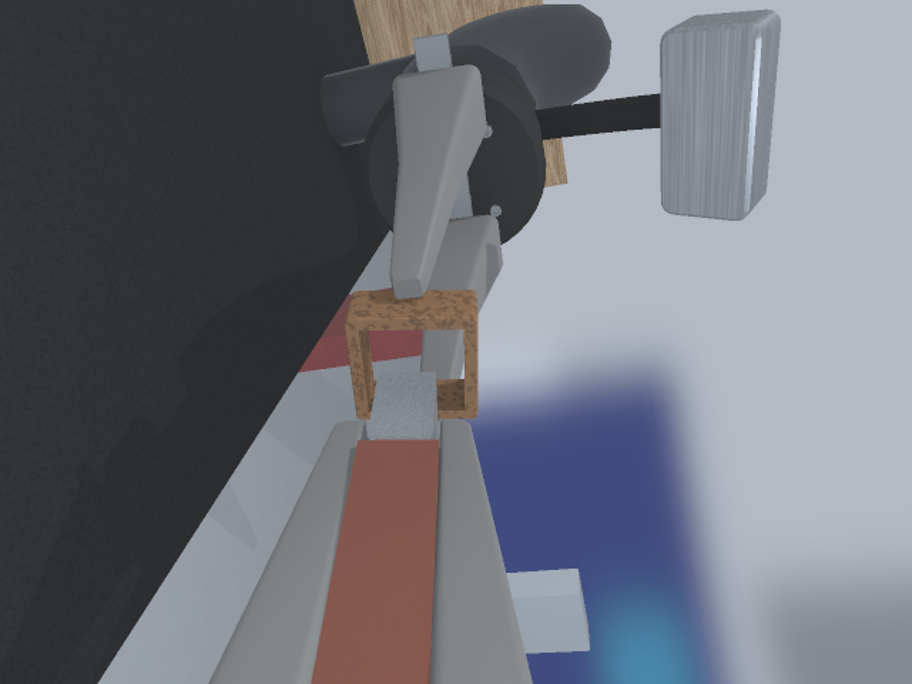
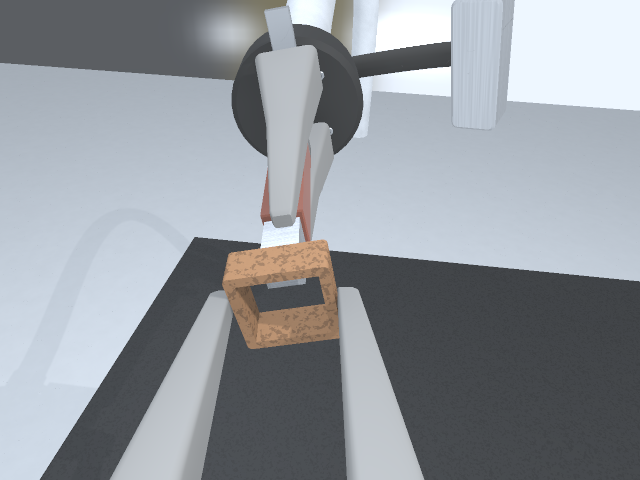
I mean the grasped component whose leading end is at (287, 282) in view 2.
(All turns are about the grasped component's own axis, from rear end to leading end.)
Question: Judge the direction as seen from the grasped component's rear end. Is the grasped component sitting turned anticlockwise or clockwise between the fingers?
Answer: anticlockwise
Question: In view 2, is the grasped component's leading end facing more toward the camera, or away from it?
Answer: away
